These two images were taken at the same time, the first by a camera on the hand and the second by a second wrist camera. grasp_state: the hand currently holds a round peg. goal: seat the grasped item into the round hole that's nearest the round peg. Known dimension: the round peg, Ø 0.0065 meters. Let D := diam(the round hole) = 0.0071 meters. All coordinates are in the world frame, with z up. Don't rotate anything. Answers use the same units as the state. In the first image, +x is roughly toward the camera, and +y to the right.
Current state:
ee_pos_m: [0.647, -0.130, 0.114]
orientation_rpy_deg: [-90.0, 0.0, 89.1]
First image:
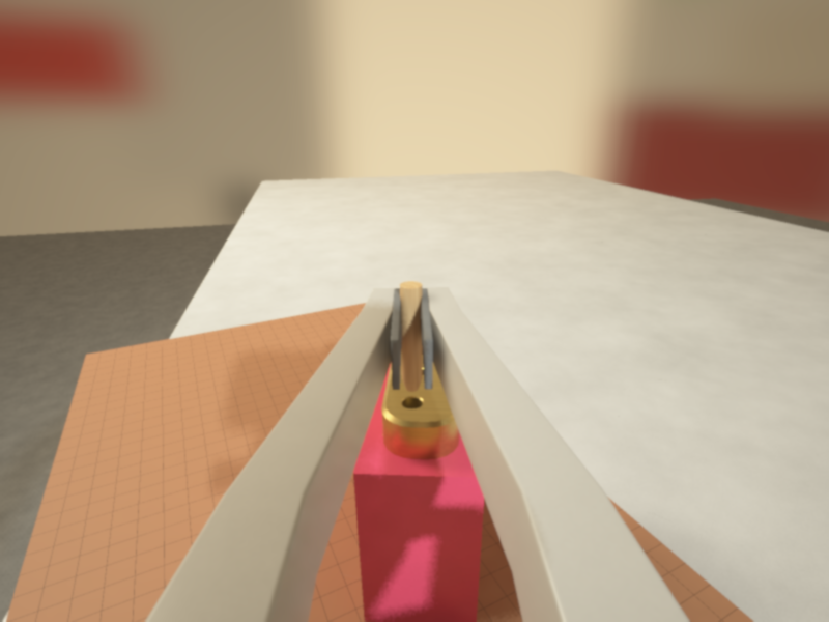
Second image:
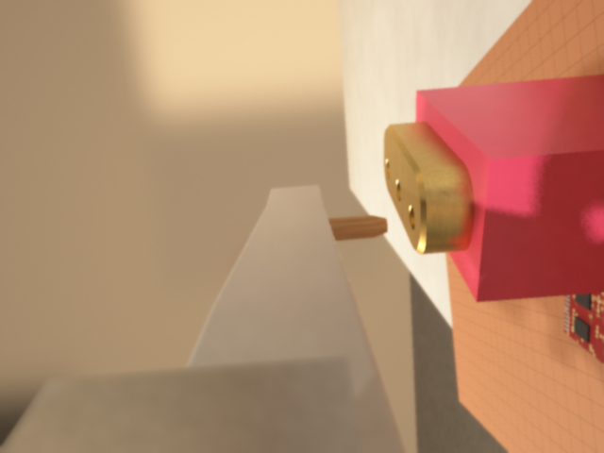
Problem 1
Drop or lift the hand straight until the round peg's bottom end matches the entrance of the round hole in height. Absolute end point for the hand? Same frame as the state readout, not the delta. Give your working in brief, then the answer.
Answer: Now at [0.647, -0.130, 0.114]
Move by [0.000, 0.000, -0.008]
x: 0.647 + 0.000 = 0.647
y: -0.130 + 0.000 = -0.130
z: 0.114 - 0.008 = 0.106
So: [0.647, -0.130, 0.106]
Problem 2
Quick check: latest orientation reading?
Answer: [-90.0, 0.0, 89.1]
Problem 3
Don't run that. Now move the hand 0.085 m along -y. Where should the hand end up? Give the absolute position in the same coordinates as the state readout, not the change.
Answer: [0.647, -0.215, 0.114]
